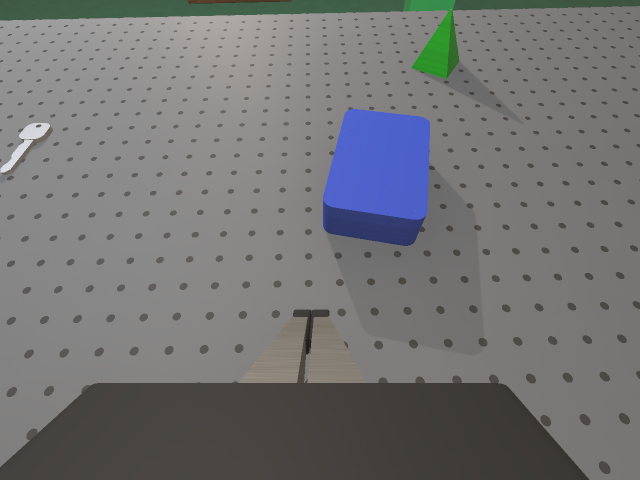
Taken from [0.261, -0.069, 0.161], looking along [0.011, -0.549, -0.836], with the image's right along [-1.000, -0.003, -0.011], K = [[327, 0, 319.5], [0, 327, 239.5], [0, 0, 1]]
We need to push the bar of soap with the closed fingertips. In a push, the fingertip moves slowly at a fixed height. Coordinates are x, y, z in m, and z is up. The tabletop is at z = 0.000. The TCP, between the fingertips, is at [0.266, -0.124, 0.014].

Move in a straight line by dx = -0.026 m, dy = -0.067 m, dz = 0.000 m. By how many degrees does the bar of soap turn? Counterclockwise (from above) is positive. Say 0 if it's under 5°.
0

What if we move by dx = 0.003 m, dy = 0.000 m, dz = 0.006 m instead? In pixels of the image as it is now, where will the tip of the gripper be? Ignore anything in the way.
[303, 311]

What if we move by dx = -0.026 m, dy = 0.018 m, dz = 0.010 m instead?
[372, 348]

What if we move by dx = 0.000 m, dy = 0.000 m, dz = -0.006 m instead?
[311, 320]

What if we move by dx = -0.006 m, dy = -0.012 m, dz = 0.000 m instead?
[324, 292]

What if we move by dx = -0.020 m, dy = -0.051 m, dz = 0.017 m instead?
[351, 208]
